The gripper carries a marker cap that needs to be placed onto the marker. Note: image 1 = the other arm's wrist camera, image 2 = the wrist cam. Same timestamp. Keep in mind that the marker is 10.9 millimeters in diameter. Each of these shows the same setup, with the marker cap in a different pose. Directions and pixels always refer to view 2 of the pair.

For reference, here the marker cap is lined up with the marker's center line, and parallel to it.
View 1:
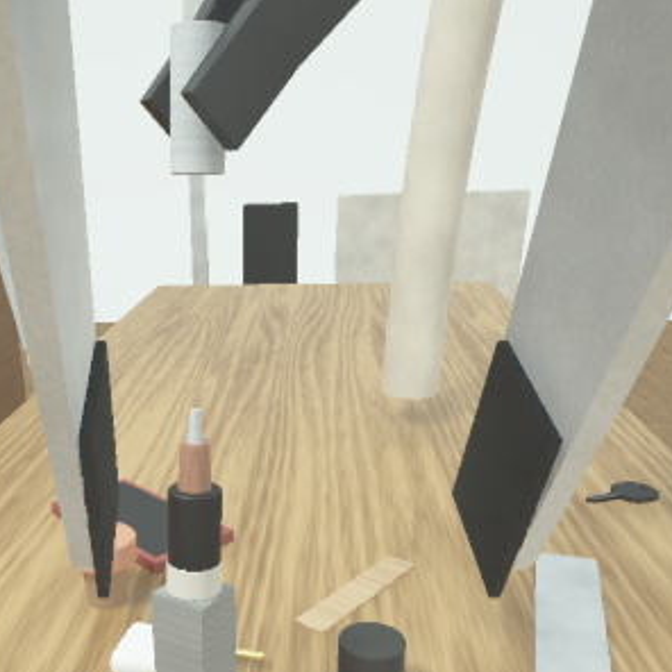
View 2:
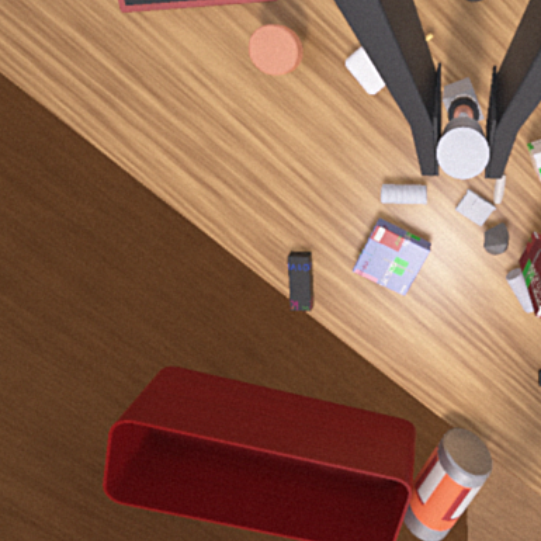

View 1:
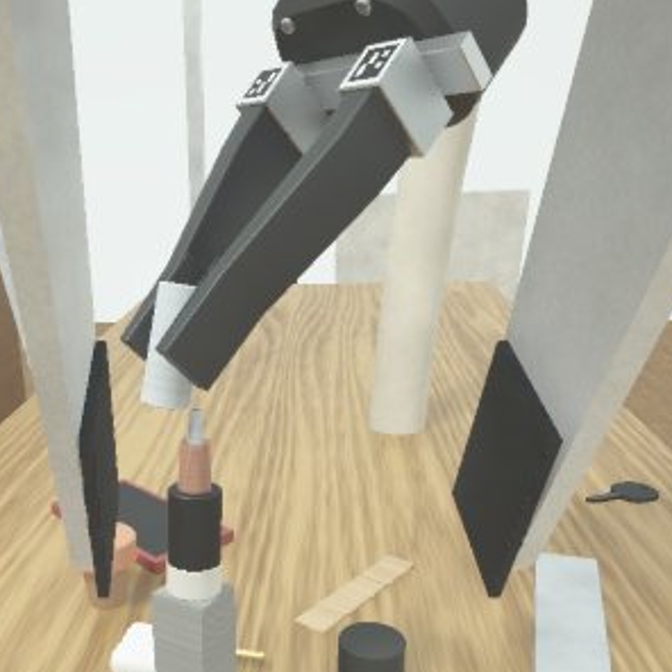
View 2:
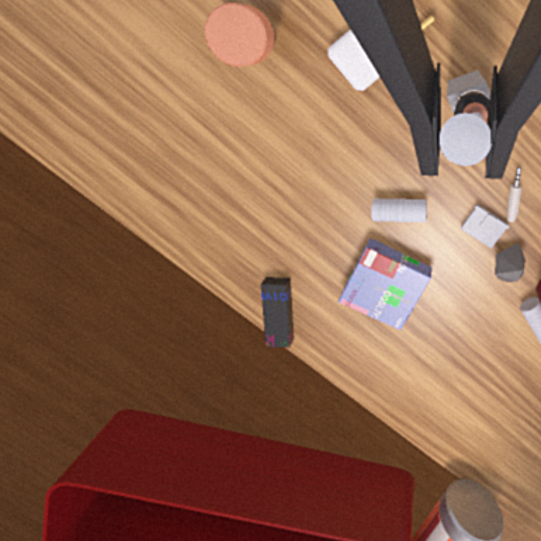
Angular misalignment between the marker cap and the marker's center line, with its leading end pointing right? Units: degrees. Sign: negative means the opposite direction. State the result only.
-3
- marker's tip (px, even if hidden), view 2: (476, 121)
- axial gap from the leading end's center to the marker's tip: 1.5 mm

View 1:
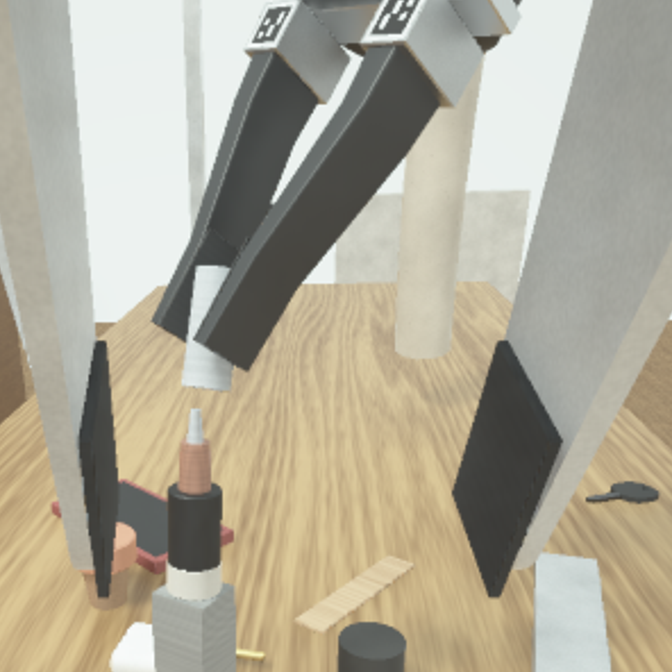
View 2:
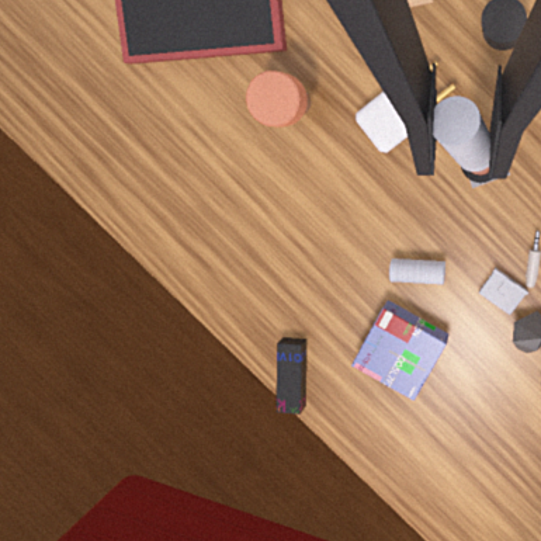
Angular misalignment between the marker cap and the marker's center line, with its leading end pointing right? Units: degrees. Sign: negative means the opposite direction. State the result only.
6
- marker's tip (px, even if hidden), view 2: (476, 162)
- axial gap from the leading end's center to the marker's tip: 6.0 mm
